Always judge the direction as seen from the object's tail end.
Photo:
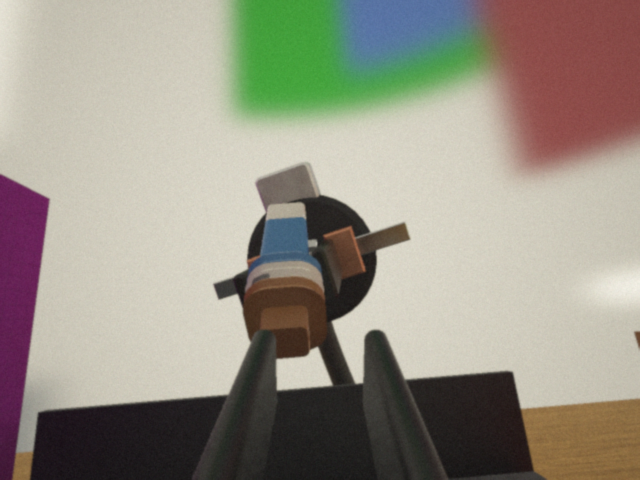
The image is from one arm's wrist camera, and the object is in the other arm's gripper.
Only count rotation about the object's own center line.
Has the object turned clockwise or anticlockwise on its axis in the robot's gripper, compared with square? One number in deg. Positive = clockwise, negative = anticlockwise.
-16
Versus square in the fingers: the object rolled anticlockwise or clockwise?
anticlockwise
